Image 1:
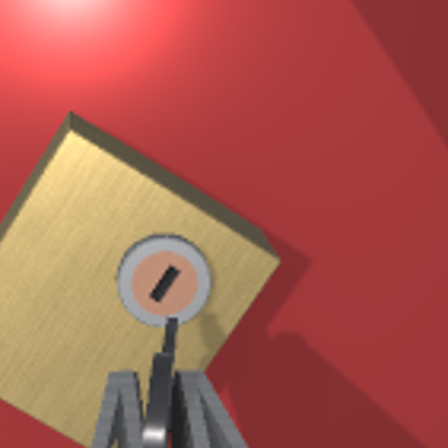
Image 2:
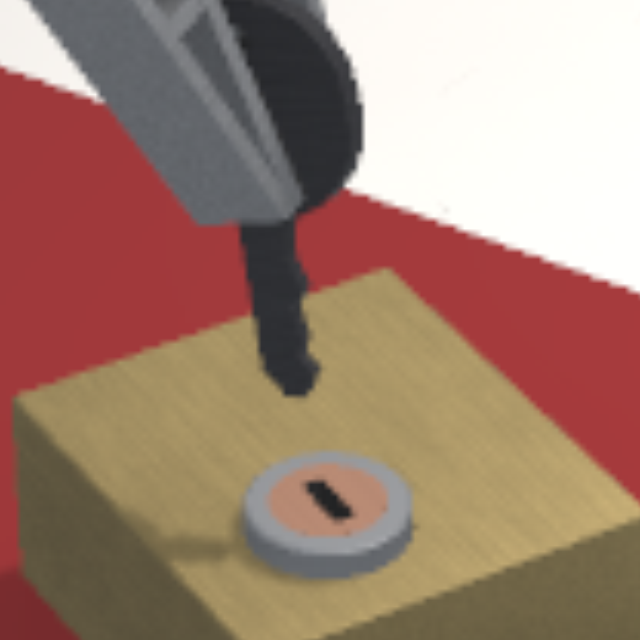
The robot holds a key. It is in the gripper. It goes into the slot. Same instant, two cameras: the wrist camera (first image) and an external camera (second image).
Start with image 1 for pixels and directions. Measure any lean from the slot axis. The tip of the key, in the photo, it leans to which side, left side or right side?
right

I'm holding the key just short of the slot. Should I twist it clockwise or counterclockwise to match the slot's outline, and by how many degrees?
Clockwise, 31 degrees.

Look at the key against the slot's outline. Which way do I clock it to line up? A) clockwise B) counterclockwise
A

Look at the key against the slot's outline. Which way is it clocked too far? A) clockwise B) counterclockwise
B

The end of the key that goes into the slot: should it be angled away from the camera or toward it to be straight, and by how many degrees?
Away from the camera, 11°

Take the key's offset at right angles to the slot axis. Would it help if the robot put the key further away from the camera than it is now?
No
